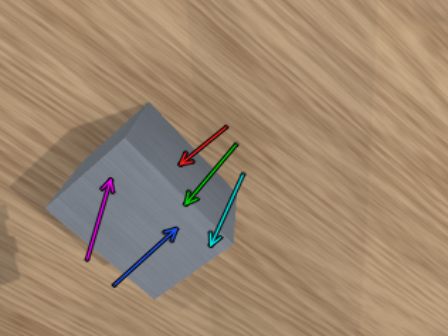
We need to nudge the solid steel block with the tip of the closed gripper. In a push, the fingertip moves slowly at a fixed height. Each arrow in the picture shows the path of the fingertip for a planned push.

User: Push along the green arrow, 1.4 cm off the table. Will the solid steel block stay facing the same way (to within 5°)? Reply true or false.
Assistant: false
